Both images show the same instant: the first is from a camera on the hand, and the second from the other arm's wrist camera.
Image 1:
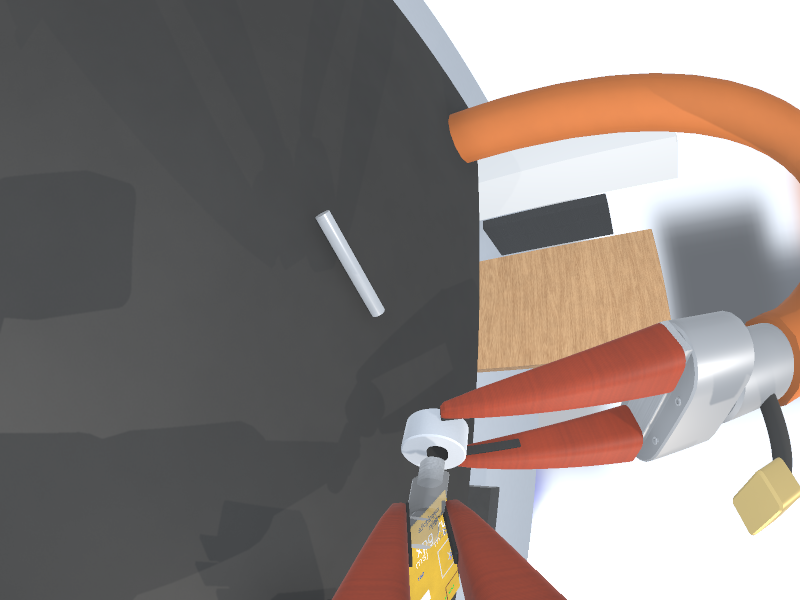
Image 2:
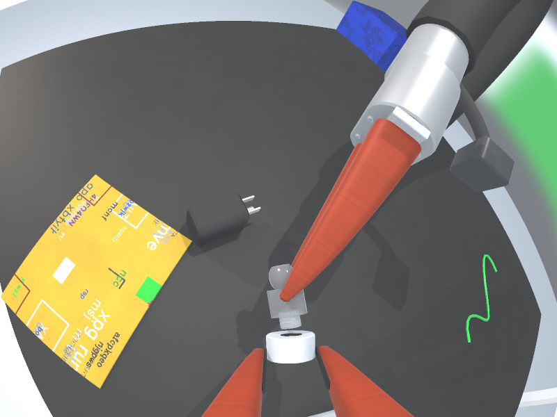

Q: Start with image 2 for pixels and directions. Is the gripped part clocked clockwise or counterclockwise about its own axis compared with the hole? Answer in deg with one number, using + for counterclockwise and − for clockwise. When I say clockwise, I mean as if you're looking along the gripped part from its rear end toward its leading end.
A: -30
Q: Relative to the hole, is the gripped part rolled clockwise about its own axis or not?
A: Yes
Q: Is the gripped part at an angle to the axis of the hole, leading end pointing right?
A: Yes
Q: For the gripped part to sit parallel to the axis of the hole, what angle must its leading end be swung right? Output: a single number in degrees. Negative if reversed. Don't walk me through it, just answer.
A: -8
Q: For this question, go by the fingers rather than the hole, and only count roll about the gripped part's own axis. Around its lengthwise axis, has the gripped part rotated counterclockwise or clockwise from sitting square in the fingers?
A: Clockwise
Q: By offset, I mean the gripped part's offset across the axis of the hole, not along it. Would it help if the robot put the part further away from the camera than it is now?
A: No
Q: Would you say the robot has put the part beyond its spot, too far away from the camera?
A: Yes
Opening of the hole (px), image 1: (437, 454)
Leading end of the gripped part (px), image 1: (432, 461)
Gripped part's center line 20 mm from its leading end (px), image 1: (426, 501)
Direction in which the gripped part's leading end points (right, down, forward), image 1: [0.19, -0.68, 0.70]
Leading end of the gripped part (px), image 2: (291, 327)
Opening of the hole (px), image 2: (291, 334)
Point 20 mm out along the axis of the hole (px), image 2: (290, 304)
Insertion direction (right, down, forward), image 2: [0.03, 0.96, -0.28]
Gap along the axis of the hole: 0.0048 m
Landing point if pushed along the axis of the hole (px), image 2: (291, 334)
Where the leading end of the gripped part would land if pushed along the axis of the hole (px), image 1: (434, 453)
